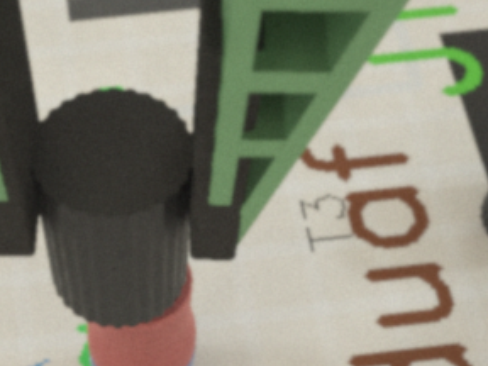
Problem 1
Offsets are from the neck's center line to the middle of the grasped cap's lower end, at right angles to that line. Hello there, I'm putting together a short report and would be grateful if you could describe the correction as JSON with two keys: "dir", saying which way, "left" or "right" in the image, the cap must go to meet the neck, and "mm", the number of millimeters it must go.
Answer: {"dir": "right", "mm": 3.6}
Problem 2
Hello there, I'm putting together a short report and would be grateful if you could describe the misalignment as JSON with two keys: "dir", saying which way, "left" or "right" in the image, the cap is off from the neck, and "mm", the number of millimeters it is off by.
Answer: {"dir": "left", "mm": 3.6}
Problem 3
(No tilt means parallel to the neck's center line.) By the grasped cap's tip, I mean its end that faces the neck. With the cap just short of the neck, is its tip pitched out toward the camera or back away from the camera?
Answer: Out toward the camera
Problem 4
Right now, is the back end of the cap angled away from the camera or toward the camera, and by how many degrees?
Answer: Away from the camera, 2.2 degrees
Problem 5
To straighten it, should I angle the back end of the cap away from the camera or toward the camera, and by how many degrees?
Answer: Toward the camera, 2.2 degrees
